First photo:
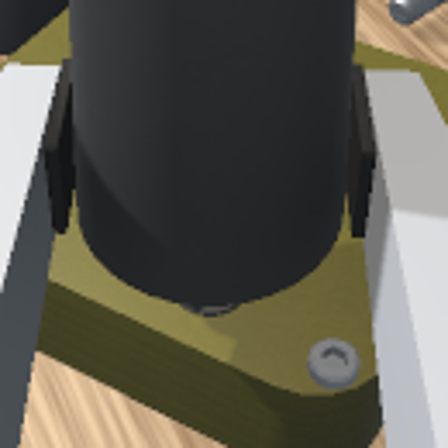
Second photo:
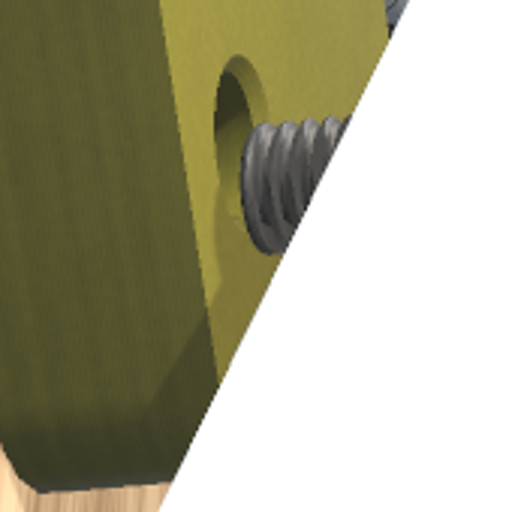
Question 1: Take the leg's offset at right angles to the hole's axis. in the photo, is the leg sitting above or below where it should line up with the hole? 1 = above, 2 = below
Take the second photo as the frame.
2
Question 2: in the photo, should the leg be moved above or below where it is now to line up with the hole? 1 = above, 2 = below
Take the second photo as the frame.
1
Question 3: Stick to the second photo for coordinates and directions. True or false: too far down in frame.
True
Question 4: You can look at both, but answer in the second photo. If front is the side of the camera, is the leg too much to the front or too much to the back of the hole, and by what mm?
Too much to the front, 5.3 mm.
